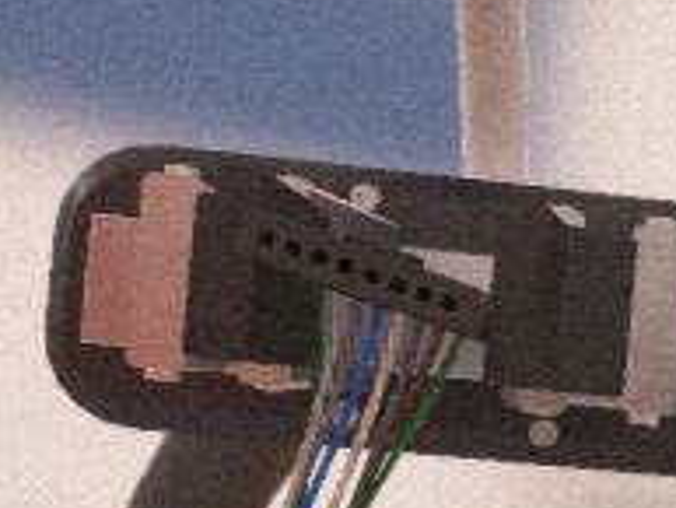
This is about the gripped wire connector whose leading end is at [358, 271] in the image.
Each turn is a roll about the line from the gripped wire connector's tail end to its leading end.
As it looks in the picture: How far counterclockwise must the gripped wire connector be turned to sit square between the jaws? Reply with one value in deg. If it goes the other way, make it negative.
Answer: +14

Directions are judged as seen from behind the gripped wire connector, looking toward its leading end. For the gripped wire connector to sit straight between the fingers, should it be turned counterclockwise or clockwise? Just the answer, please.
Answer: Clockwise

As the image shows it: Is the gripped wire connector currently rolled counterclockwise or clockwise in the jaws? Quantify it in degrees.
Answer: Clockwise, 14°

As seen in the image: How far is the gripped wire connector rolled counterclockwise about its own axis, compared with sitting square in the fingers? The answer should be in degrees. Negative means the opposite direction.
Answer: -14
